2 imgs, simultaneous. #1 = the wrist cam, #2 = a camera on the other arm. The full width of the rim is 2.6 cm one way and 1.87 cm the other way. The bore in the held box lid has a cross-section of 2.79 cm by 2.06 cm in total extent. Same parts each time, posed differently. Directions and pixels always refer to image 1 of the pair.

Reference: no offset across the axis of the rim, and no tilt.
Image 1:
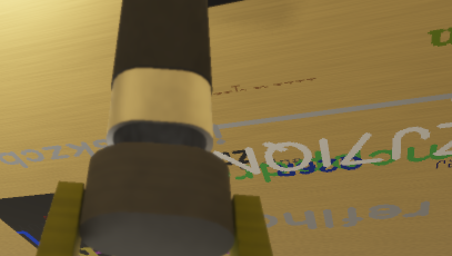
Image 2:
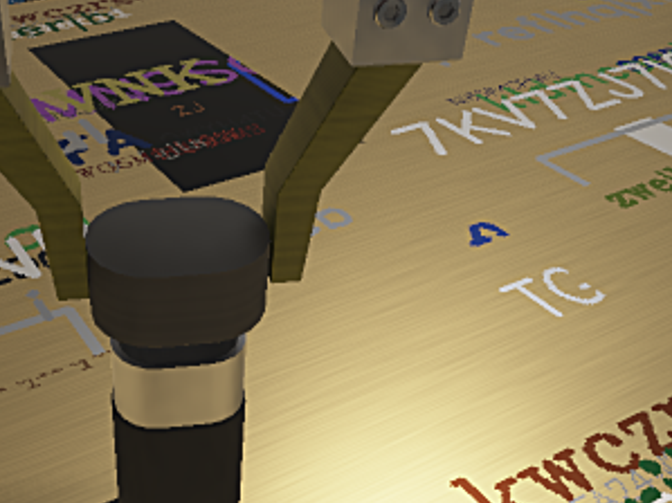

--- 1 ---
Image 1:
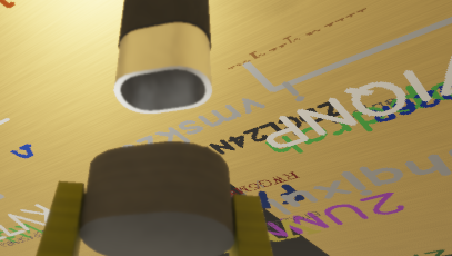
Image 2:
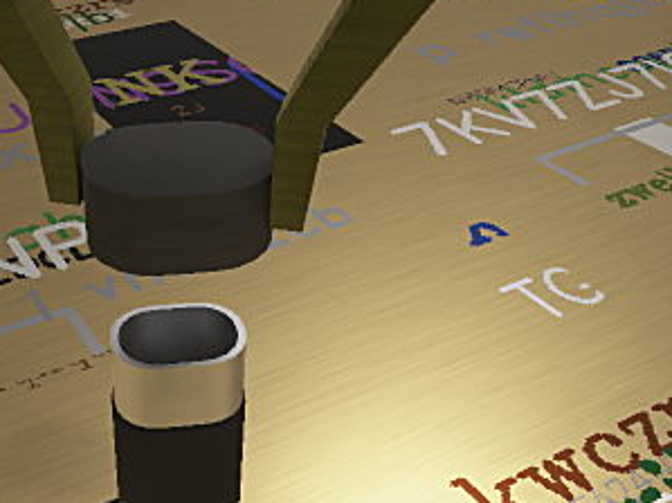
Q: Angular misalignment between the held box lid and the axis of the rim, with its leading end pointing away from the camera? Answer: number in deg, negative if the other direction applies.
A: 0
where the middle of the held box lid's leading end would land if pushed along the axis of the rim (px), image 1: (161, 91)

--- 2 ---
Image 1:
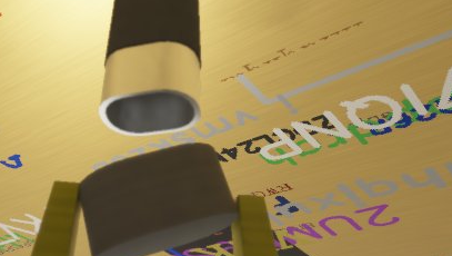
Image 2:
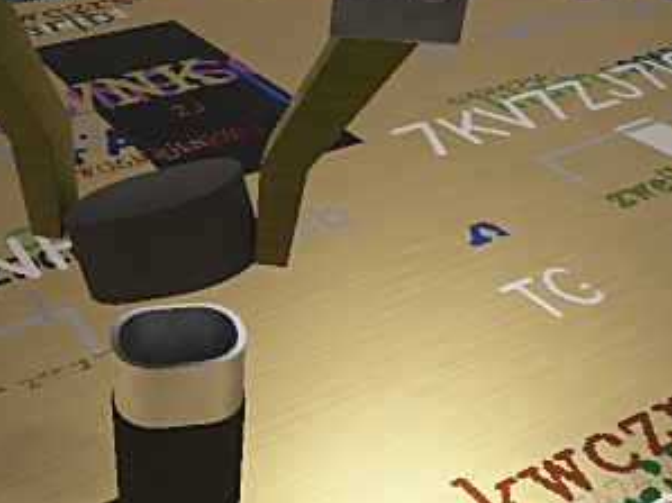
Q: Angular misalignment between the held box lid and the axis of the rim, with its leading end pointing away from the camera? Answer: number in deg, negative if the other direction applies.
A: -11
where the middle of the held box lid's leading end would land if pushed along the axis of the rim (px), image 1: (150, 112)

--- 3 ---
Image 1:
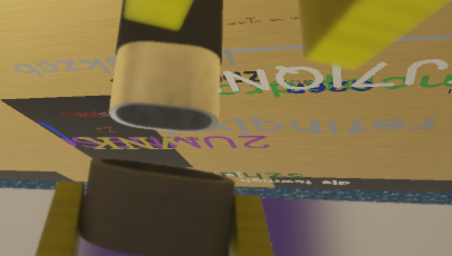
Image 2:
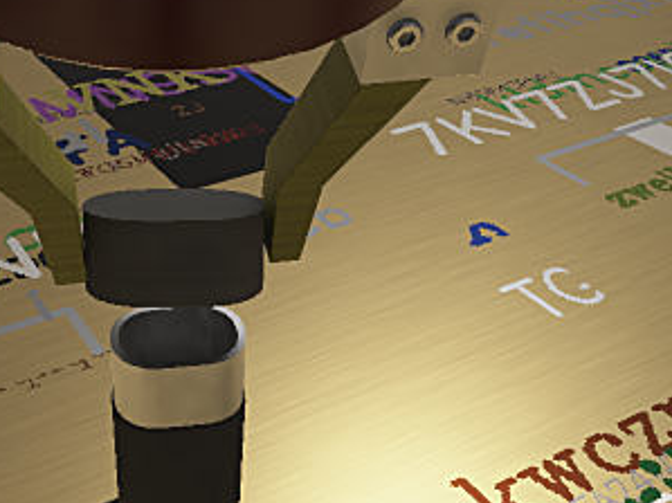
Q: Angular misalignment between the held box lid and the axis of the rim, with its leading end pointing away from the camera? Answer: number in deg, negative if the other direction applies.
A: -18
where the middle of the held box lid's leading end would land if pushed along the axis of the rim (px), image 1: (165, 118)
